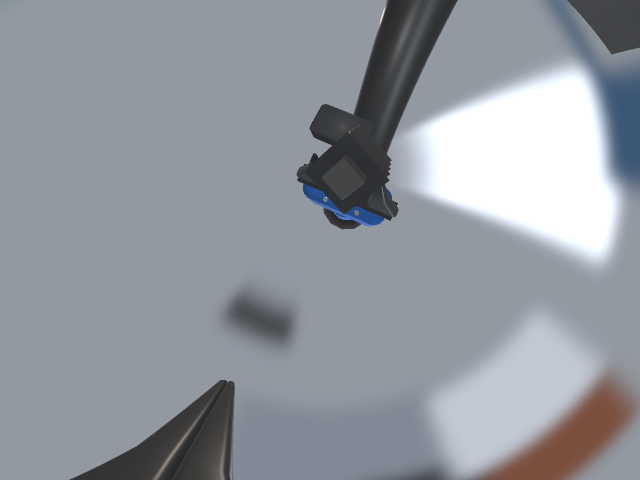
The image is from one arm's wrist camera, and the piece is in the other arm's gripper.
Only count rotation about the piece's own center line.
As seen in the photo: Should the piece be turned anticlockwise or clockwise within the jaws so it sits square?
Anticlockwise
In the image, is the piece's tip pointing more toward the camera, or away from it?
Toward
